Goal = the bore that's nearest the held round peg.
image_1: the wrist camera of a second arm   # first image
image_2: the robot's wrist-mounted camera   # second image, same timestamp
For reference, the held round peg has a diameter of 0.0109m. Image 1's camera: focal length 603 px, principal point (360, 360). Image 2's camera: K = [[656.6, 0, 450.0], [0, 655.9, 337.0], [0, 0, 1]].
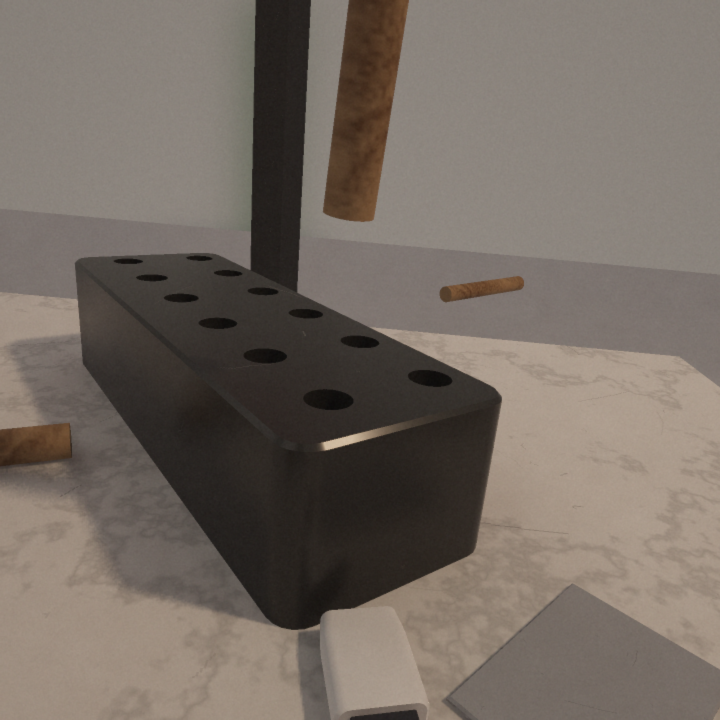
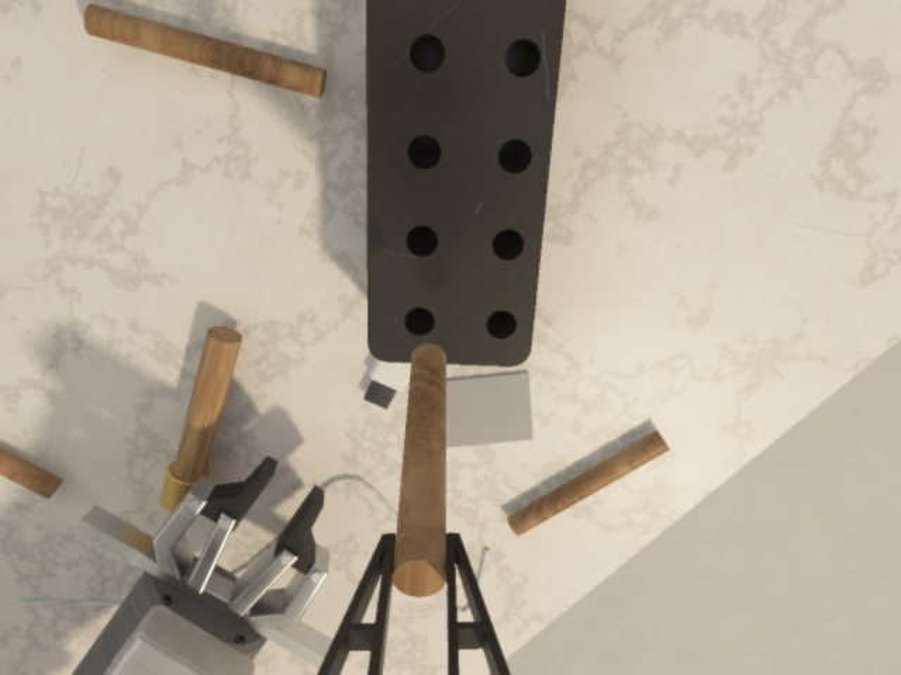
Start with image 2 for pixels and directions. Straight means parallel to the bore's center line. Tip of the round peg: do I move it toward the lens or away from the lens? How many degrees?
Away from the lens, 7°
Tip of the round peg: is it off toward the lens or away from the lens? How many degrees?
Toward the lens, 7°
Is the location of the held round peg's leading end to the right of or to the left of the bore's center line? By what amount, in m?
right, 0.0040 m
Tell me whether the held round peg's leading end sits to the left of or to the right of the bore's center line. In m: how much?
right, 0.0040 m
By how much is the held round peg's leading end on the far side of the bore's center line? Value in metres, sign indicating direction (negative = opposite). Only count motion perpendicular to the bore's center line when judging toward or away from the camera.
-0.0035
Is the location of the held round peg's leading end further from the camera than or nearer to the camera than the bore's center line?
nearer
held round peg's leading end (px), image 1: (348, 214)
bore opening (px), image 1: (328, 399)
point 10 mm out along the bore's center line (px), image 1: (331, 357)
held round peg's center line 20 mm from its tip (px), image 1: (362, 112)
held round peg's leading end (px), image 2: (428, 358)
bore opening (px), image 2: (419, 321)
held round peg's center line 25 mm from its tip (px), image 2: (426, 404)
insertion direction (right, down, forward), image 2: [-0.01, -0.39, 0.92]
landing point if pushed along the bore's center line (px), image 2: (430, 313)
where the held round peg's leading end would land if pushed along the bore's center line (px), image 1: (335, 390)
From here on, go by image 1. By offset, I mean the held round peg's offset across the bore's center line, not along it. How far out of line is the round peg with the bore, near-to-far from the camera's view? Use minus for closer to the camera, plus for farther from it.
+5.1 mm
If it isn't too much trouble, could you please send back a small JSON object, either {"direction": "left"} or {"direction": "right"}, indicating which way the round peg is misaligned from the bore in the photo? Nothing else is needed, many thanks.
{"direction": "right"}
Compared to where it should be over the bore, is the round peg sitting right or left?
right
